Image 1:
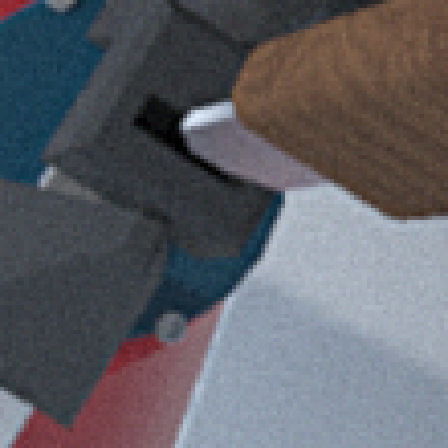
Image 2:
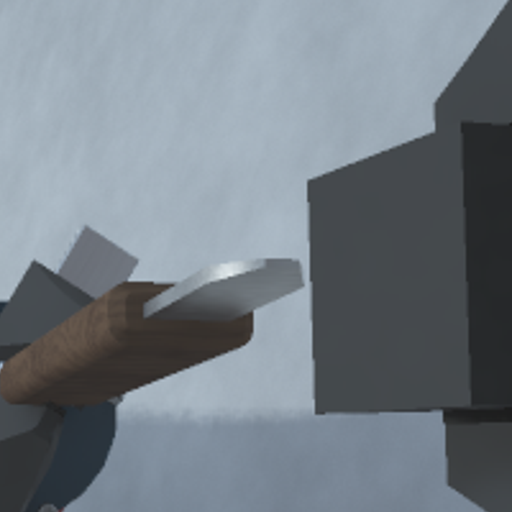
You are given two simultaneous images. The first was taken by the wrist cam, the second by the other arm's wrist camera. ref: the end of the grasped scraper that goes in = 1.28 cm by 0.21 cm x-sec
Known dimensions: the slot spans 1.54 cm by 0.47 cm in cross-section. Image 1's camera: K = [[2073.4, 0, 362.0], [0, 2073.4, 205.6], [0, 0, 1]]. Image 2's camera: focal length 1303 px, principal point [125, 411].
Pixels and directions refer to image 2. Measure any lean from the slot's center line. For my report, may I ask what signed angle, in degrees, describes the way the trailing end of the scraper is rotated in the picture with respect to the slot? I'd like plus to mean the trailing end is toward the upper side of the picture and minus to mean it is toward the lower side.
-5.2°

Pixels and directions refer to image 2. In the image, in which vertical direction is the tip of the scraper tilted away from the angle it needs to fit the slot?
Up

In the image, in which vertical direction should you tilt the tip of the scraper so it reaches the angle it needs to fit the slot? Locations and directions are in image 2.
Down

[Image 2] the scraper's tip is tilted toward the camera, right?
yes

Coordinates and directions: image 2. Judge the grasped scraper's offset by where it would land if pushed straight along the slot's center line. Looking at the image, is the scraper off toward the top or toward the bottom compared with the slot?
It's off toward the top of the image.

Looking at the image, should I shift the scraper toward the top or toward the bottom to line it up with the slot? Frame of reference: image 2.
Shift it toward the bottom of the image.

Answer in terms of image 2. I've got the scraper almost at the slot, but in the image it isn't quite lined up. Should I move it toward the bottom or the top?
bottom
